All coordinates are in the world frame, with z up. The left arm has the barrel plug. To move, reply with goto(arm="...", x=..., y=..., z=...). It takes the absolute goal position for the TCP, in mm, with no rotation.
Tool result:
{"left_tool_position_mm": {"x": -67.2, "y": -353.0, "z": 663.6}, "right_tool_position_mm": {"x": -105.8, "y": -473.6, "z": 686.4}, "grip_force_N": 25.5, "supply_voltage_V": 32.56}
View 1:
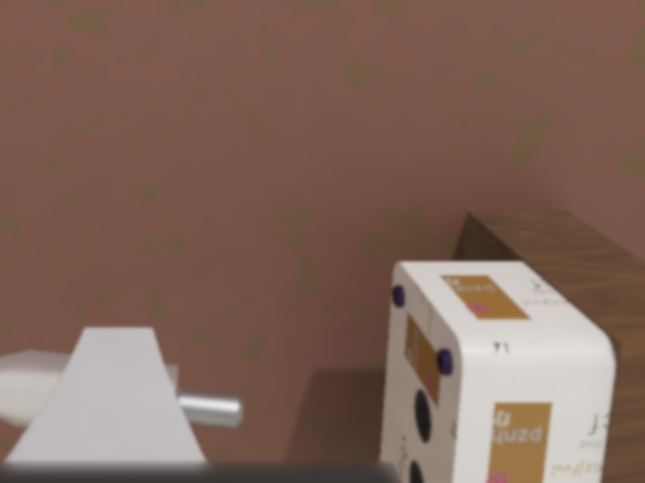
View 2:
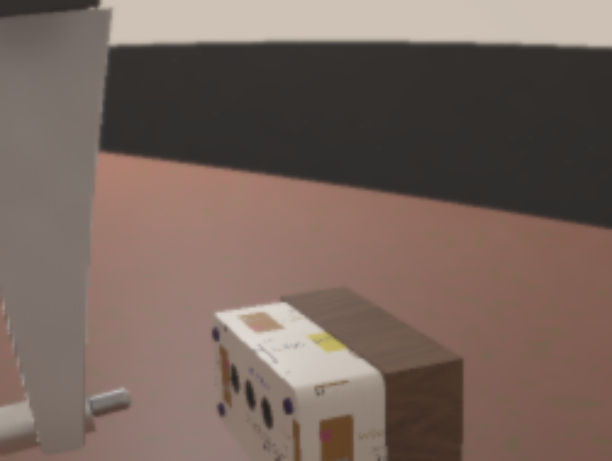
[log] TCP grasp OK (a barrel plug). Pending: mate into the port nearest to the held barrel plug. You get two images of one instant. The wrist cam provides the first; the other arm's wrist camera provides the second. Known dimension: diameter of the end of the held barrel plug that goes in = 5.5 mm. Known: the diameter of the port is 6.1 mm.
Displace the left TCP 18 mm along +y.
goto(arm="left", x=-67.2, y=-335.0, z=663.6)
